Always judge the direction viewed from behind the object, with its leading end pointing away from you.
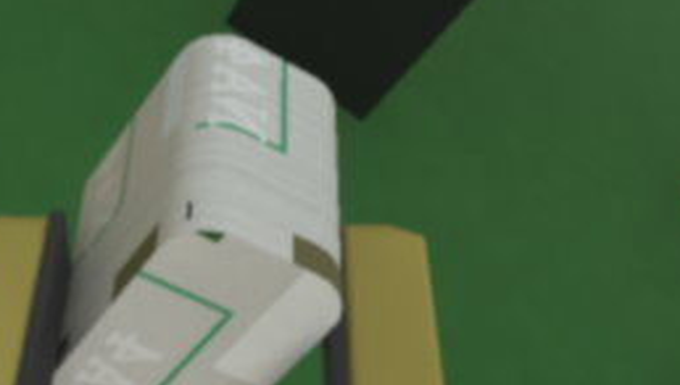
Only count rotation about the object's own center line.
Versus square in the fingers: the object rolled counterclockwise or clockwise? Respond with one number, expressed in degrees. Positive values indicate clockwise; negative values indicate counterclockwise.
31.5

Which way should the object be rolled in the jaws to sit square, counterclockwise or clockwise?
Counterclockwise
